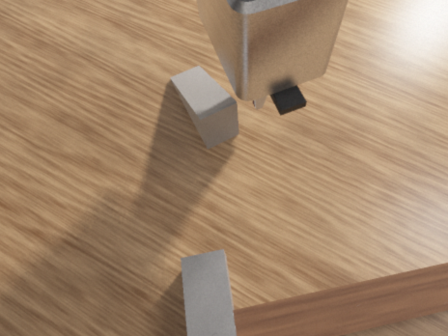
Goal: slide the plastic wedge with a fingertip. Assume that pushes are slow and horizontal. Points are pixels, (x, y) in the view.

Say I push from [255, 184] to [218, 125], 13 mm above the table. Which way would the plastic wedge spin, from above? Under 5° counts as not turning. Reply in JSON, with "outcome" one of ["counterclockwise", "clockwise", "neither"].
{"outcome": "neither"}

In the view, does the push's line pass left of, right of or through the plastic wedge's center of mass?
Through it

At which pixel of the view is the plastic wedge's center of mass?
[206, 105]

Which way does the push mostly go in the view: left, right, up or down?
up
